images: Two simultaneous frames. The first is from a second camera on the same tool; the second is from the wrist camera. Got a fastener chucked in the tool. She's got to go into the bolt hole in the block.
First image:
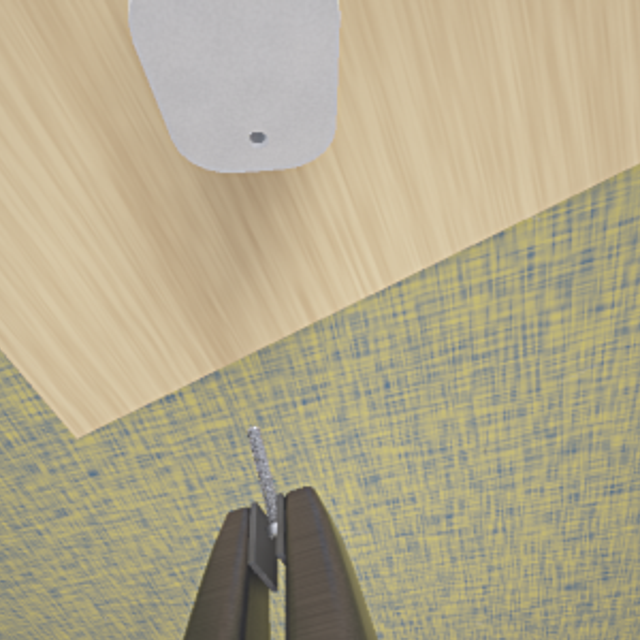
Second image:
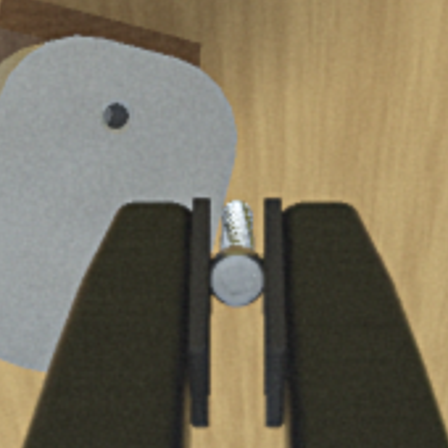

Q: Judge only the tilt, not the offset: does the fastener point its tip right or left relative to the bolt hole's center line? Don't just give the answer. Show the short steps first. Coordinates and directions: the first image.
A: Tip at (253, 429)
20 mm back along its center line: (275, 521)
If it were straight, that would be at (255, 525)
The difference has a component of 20.5 px right
At about 4.92 px/mm, that's 20.5 / 4.92 = 4.2 mm
Its back end leans asin(4.2 / 20) = 12° that way, so its tip points left
Final answer: Left
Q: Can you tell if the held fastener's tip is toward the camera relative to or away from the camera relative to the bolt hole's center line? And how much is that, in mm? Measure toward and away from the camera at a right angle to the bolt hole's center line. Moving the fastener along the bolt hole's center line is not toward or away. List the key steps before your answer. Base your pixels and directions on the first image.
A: Tip at (253, 429), bolt hole at (257, 140)
Gap along the axis ≈ 66.0 mm
Pushed straight in, it lands at (247, 113)
Its miss has a component of 26.5 px toward the camera
Scale that way ≈ 3.43 px/mm
Offset = 26.5 / 3.43 = 7.7 mm
Final answer: 7.7 mm toward
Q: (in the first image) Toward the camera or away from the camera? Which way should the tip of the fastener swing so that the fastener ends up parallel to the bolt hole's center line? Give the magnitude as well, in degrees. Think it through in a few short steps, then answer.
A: If it were straight, the fastener would be seen about 81° from end-on
It's seen about 68° from end-on
Its back end leans 81 - 68 = 13° toward the camera, so its tip points away from the camera
Final answer: 13° toward
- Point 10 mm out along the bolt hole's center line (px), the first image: (258, 184)
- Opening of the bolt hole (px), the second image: (117, 116)
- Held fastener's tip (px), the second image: (237, 214)
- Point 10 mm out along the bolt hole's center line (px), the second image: (130, 117)
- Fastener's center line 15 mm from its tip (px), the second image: (237, 254)
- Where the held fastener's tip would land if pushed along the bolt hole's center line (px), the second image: (111, 171)
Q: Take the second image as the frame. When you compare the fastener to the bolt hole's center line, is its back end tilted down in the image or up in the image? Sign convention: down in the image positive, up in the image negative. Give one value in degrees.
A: 7
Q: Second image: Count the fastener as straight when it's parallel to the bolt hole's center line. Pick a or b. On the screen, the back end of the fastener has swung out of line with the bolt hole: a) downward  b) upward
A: a
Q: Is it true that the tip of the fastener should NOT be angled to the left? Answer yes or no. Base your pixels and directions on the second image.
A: no
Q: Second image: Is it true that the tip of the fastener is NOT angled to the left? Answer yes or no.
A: yes
